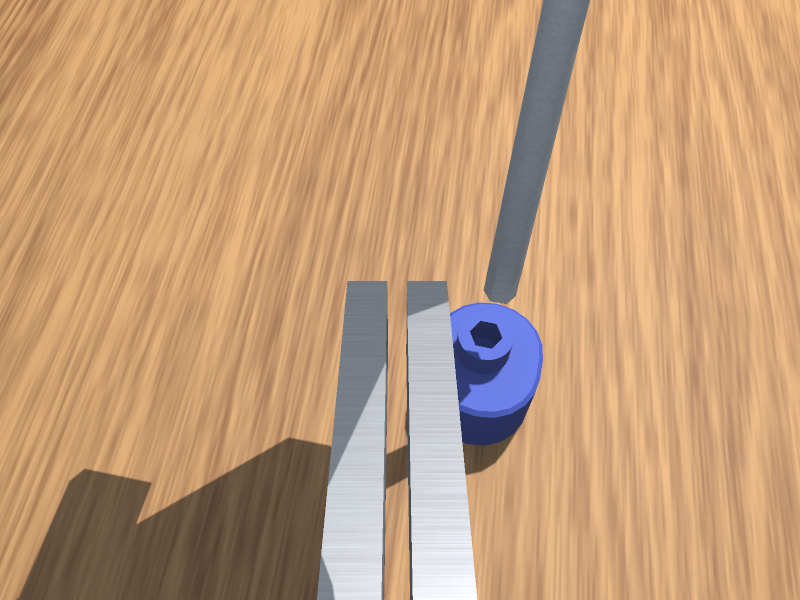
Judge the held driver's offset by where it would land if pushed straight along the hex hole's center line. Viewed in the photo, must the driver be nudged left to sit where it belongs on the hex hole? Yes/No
Yes
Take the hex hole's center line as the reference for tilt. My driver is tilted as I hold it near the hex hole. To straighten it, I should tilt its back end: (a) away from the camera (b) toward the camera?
b
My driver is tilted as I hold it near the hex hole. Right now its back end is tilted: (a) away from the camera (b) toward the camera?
a
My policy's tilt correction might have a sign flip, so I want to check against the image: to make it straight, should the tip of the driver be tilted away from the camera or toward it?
The tip should be tilted away from the camera.
